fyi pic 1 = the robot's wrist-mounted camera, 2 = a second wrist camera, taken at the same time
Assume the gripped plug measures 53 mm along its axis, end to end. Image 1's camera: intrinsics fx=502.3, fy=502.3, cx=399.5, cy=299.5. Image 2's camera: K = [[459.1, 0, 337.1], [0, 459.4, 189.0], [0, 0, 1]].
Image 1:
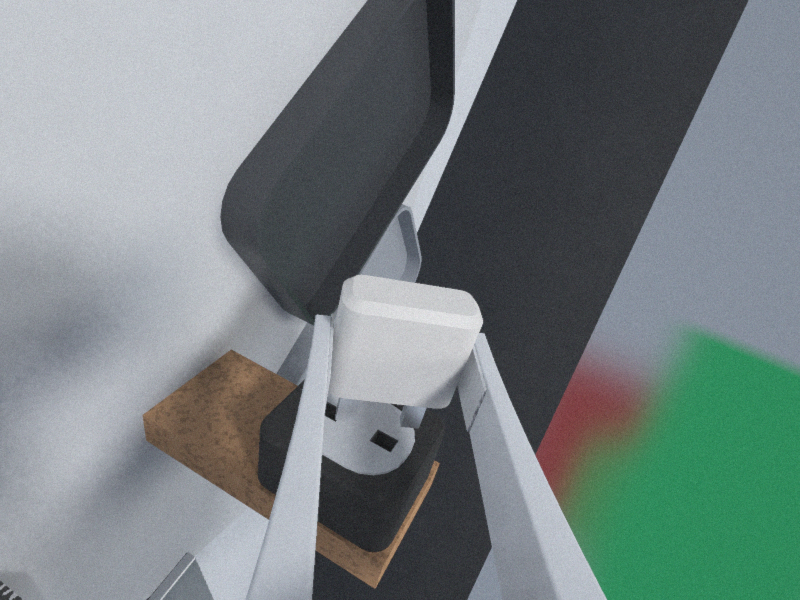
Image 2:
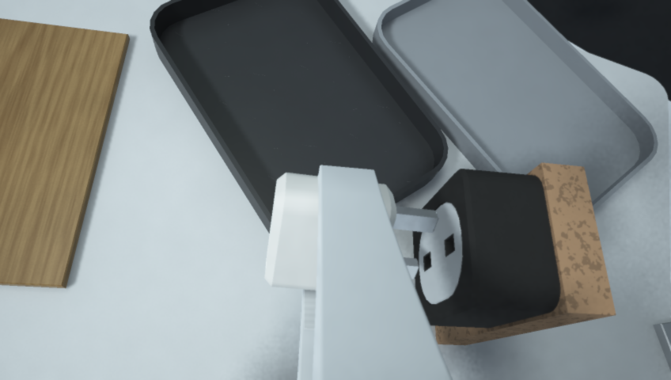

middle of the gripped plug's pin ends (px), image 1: (377, 420)
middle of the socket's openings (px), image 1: (356, 425)
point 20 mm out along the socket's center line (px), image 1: (365, 385)
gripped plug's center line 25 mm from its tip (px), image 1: (393, 367)
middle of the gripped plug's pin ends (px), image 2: (425, 246)
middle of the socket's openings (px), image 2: (437, 254)
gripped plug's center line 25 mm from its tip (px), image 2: (354, 239)
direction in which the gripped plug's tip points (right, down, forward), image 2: [0.98, 0.12, 0.16]
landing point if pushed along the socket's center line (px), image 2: (444, 247)
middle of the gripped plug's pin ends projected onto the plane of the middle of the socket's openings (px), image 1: (373, 433)
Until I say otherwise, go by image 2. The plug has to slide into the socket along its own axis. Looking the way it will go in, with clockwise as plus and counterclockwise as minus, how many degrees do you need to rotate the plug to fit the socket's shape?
+31°
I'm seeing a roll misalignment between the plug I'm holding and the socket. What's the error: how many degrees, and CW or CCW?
31° CCW
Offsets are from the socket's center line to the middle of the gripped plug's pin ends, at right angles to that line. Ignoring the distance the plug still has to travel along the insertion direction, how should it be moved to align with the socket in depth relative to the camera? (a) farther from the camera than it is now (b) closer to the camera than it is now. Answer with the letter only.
a
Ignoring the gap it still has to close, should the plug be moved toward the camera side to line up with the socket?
No
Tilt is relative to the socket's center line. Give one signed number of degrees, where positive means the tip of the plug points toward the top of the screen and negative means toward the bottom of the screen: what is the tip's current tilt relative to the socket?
-2
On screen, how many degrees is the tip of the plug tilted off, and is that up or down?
2°, down
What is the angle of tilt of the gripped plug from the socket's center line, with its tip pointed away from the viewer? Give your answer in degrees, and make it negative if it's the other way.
+1
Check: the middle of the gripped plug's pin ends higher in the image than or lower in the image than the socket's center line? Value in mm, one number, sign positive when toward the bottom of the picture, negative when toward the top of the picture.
-2.4
